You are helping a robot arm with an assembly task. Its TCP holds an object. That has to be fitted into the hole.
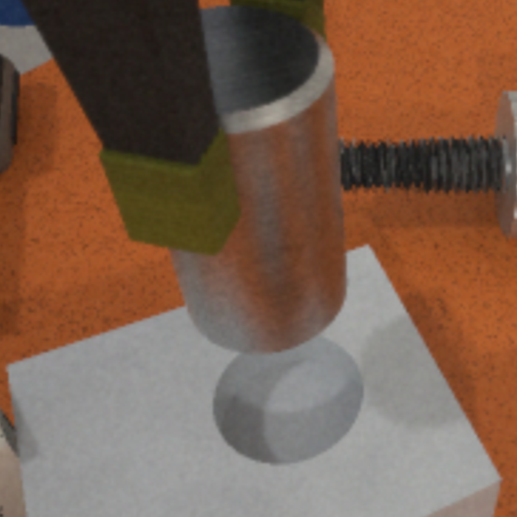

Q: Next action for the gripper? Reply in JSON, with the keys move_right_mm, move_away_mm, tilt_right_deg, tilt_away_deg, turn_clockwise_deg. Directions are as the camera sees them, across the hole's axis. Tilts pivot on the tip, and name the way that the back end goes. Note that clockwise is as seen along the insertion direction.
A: {"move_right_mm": 0.3, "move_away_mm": -0.8, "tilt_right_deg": 0, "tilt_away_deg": 0, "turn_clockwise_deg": 0}
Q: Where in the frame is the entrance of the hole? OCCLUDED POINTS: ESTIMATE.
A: (289, 394)
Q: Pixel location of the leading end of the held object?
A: (269, 293)
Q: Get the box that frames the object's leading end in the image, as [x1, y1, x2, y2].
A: [199, 242, 337, 350]
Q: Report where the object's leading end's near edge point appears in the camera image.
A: (279, 348)
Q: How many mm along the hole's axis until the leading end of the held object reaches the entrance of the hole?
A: 38.5 mm
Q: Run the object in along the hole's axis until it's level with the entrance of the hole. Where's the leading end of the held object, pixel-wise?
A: (287, 391)
